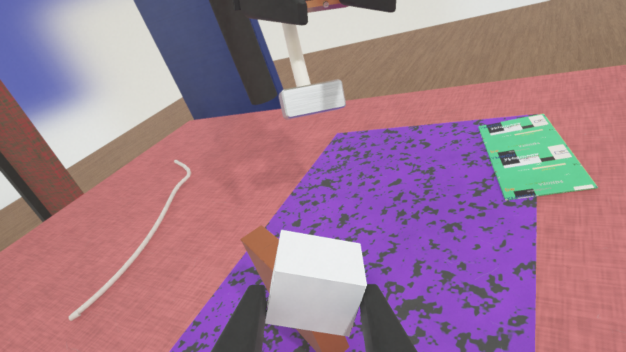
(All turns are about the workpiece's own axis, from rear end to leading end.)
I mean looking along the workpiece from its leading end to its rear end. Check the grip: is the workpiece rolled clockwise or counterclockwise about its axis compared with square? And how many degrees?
counterclockwise, 12°
